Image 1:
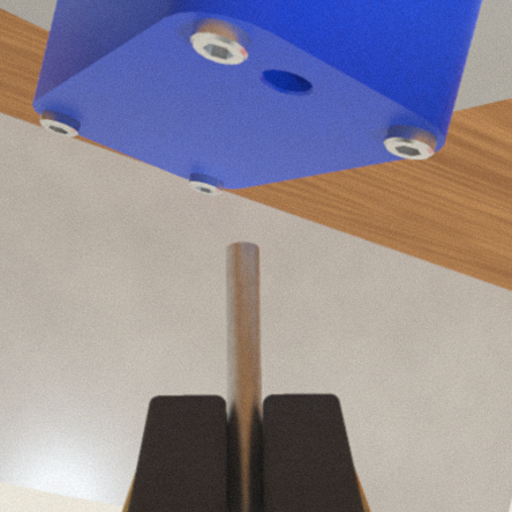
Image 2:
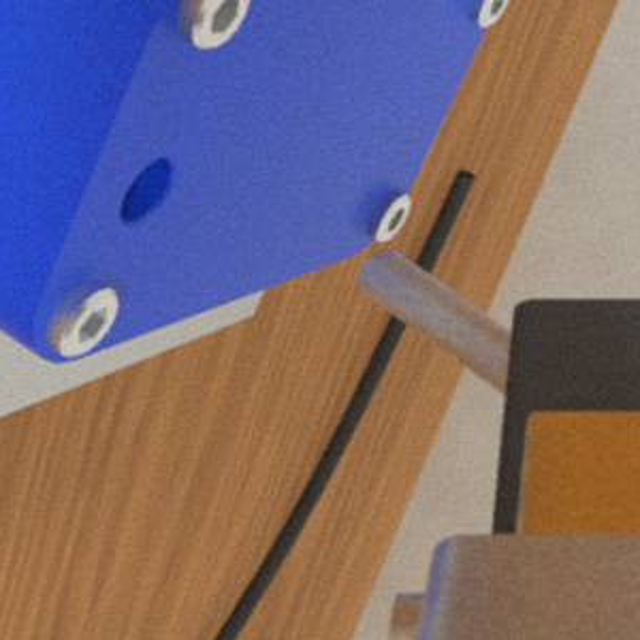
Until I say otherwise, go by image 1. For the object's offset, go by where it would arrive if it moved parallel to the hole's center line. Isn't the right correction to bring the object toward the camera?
Yes
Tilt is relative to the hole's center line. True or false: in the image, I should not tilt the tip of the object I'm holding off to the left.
True
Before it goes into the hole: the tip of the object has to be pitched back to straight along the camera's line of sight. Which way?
Toward the lens
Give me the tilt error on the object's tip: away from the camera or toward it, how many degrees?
Away from the camera, 15°
